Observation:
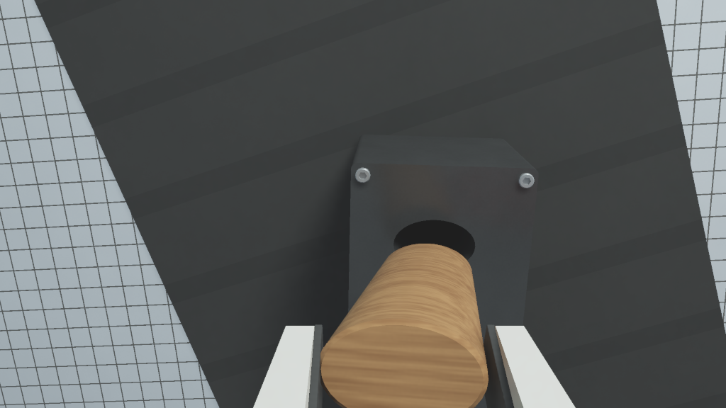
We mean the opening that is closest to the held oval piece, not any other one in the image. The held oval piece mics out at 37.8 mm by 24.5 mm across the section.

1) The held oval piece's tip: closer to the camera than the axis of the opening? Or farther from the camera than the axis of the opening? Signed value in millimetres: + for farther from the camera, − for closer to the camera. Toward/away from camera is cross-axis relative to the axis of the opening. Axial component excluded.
0.3
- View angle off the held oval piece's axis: 10 degrees
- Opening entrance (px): (434, 245)
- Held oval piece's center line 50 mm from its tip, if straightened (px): (435, 325)
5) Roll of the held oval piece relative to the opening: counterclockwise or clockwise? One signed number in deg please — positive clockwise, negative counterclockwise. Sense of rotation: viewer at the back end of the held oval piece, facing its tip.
-1
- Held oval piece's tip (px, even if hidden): (426, 271)
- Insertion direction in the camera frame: [0.05, -0.27, 0.96]
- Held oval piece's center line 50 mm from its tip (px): (420, 297)
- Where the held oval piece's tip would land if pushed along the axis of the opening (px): (423, 247)
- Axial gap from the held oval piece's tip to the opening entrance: 30.0 mm
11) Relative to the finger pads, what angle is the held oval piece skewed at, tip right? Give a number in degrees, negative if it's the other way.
9
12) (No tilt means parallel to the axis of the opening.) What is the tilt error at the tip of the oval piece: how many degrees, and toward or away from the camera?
13° away from the camera
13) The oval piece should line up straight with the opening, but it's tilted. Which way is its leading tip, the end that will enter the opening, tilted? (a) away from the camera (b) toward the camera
a
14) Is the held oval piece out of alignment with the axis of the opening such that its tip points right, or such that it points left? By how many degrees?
Right, 4 degrees
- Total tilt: 13 degrees
